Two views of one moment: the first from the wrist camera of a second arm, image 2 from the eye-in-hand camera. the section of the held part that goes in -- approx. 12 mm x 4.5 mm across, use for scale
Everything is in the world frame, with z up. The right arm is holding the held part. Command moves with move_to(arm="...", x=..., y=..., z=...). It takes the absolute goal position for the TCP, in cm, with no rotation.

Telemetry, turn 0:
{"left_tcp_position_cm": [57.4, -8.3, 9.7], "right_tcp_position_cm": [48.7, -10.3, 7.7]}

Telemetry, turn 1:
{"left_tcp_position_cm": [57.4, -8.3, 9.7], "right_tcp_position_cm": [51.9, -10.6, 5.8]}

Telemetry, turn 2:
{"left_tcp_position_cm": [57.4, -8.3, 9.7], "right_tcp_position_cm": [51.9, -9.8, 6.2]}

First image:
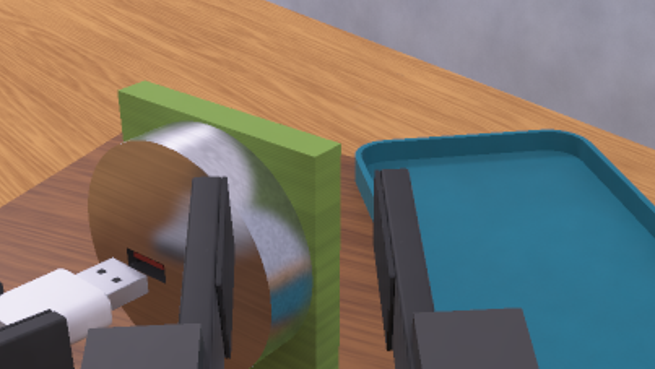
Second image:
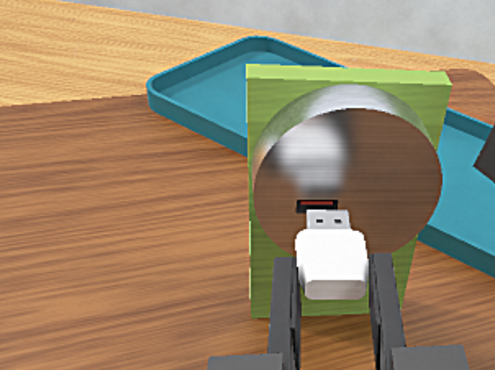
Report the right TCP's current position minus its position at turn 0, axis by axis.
[3.2, 0.5, -1.5]
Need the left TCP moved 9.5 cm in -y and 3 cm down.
move_to(arm="left", x=57.4, y=-17.8, z=6.7)
